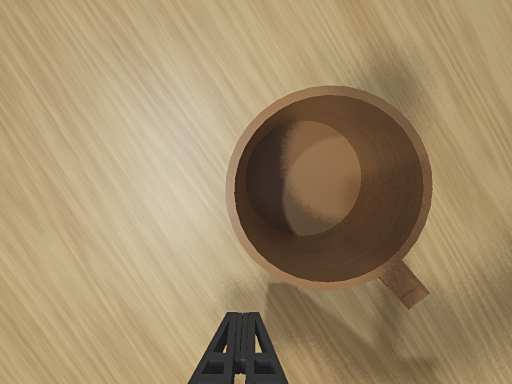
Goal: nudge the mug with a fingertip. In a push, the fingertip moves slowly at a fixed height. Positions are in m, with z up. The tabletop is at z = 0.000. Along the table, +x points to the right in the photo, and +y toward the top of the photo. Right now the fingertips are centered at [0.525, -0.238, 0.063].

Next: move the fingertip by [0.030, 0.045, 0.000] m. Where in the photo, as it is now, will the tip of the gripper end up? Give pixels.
[309, 224]

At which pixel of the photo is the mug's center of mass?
[317, 191]

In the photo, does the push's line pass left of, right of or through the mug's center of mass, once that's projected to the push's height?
Through it

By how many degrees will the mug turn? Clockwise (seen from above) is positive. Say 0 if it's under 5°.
0

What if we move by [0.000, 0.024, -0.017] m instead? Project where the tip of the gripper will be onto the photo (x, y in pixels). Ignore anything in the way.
[245, 256]

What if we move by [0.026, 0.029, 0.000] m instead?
[301, 259]

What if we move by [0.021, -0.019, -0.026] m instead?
[285, 328]

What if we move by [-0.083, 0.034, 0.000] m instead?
[61, 245]

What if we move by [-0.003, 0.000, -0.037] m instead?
[241, 286]
